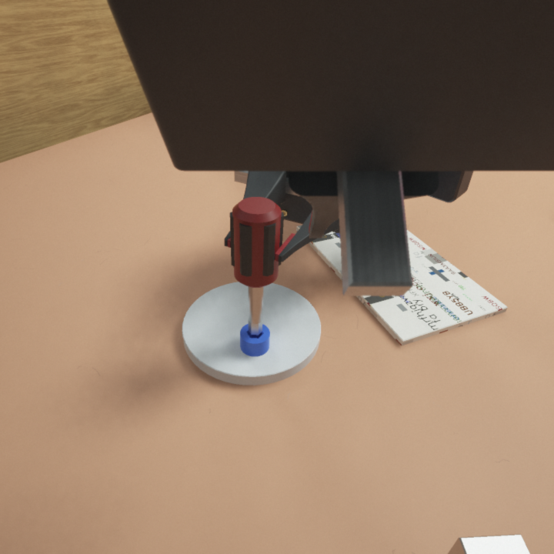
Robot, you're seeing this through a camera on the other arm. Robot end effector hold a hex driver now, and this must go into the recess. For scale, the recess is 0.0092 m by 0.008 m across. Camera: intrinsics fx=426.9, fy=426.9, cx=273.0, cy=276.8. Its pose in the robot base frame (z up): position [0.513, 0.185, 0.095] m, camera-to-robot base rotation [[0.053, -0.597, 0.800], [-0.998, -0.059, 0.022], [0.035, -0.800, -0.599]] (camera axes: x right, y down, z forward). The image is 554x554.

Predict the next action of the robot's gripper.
It's lined up and straight, so guide it straight in.
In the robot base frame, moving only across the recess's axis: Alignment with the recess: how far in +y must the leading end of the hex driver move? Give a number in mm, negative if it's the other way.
0.2
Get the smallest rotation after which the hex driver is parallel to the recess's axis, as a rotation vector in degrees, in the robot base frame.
[0, 0, 0]
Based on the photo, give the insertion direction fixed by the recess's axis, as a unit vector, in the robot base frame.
[0.00, 0.00, -1.00]
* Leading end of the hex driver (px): x=255, y=331
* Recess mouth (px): x=255, y=332
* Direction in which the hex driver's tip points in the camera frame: [-0.04, 0.80, 0.60]
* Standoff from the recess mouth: 1.4 mm
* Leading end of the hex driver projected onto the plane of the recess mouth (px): x=255, y=332
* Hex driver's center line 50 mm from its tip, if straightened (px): x=256, y=263
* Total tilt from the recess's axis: 0°
